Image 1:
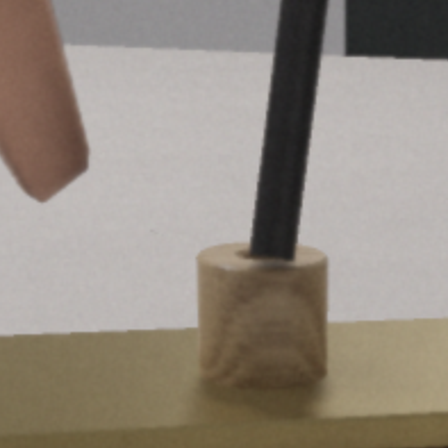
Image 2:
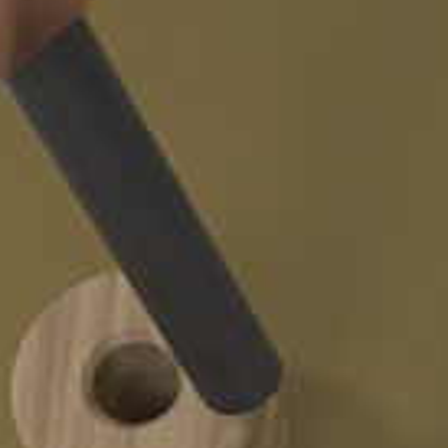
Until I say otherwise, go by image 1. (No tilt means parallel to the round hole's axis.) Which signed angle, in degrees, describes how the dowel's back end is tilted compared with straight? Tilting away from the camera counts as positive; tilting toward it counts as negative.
+14.3°
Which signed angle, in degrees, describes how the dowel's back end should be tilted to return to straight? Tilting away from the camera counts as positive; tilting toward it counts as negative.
-14.3°
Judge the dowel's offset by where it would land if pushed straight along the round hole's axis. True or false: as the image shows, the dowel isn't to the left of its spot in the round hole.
True
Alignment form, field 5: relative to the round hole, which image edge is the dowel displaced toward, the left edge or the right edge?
Right edge
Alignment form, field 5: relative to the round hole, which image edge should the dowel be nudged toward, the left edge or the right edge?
Left edge
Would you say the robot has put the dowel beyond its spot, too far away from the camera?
No
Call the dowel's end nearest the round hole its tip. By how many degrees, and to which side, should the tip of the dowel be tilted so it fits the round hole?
7.8° to the right
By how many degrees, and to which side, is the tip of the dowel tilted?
7.8° to the left
